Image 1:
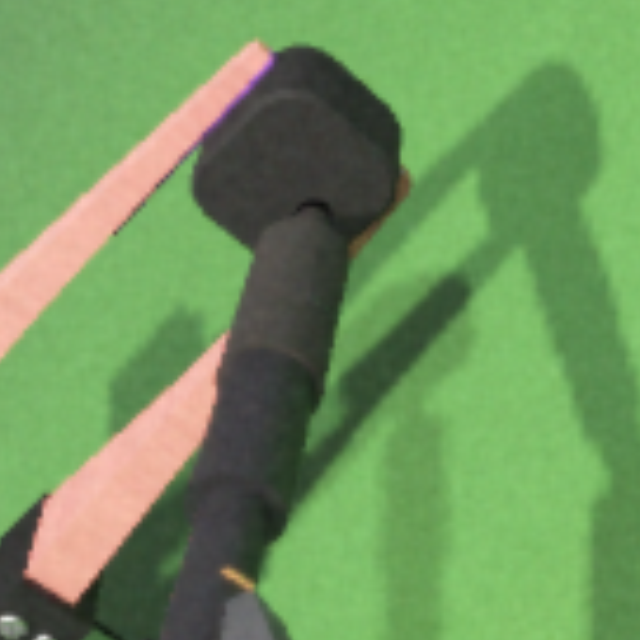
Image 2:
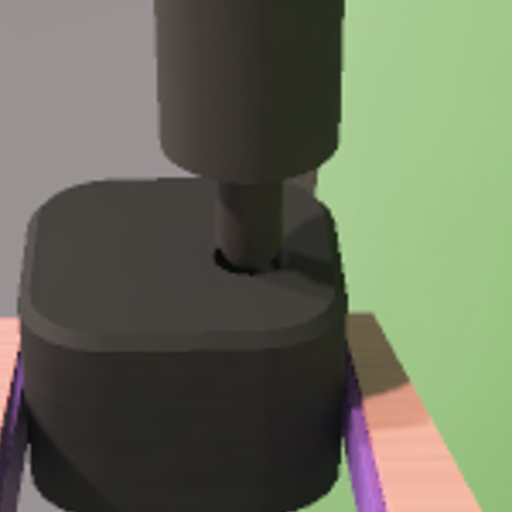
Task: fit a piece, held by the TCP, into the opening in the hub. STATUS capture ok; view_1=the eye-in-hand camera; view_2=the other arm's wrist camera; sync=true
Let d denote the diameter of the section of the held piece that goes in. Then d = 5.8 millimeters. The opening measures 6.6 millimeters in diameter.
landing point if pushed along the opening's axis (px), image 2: (249, 257)
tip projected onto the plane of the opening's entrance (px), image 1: (313, 217)
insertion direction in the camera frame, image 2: [0.01, 0.83, 0.56]
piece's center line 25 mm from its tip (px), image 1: (289, 307)
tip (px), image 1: (313, 218)
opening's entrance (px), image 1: (314, 217)
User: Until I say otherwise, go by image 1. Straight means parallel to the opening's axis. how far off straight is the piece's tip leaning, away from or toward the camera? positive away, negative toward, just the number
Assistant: -2.6°
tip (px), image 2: (249, 254)
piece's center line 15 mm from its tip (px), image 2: (249, 102)
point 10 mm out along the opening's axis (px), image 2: (251, 153)
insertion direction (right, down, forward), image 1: [0.05, -0.55, 0.83]
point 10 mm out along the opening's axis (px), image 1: (308, 248)
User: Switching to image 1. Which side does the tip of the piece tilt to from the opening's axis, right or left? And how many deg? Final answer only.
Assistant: 2.5 degrees right
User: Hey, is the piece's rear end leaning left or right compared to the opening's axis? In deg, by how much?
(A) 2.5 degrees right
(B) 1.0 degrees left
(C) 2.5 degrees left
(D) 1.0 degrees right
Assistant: C
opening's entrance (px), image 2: (250, 256)
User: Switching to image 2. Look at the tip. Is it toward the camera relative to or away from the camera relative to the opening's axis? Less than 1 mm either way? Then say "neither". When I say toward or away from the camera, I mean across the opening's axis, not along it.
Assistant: neither
